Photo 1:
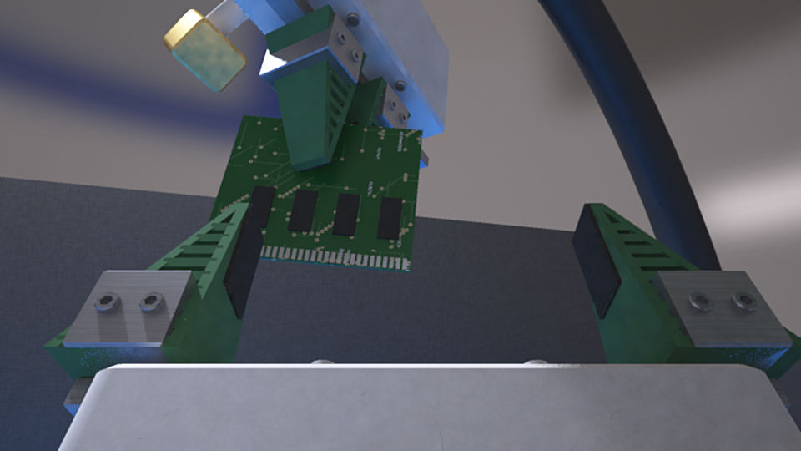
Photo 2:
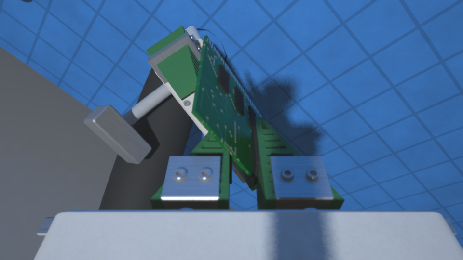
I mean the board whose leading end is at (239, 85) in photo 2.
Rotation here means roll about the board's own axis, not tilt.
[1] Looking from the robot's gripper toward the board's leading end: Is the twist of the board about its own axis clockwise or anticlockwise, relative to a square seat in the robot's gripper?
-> Anticlockwise
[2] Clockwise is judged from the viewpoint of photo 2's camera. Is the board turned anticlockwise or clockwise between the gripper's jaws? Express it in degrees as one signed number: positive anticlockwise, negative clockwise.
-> 31
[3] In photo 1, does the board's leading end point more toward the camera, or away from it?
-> Toward
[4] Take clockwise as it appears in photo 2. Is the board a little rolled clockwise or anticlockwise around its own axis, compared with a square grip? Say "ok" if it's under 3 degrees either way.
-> Anticlockwise
